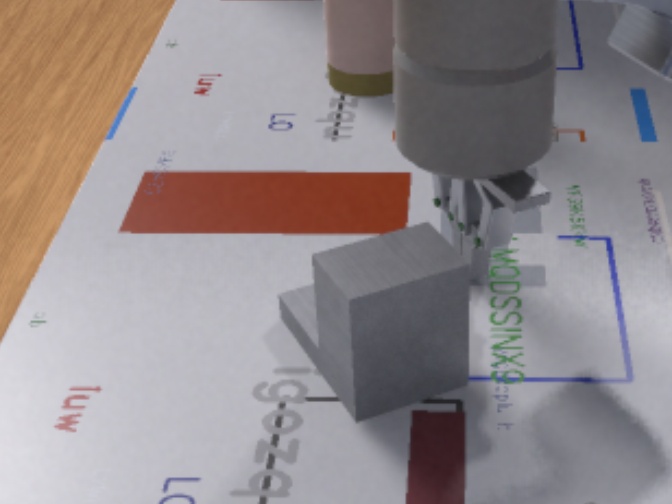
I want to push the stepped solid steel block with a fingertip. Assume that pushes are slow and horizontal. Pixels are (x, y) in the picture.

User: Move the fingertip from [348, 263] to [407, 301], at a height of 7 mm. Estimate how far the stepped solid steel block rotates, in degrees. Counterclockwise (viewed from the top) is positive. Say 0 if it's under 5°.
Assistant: -18
